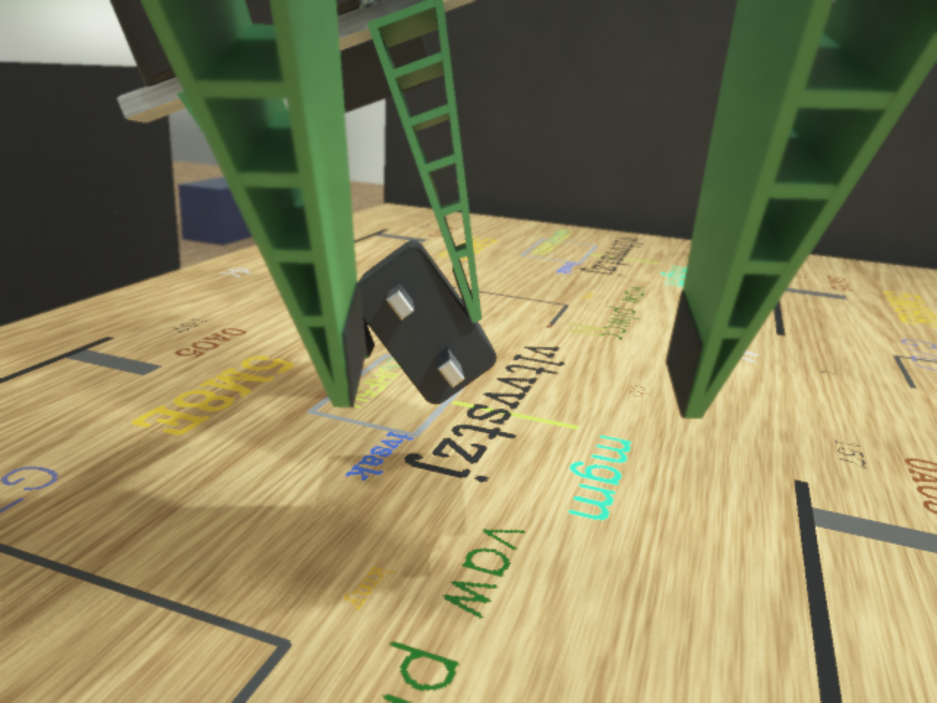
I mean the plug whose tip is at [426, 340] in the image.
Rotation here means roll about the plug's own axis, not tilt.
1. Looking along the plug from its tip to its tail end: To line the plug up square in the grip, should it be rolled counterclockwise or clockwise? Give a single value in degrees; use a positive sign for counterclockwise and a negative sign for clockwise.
-16.6
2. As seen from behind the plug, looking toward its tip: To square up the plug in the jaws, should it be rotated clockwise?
no
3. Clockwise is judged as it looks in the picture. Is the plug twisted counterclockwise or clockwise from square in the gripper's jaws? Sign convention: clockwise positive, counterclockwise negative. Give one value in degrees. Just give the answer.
-16.6
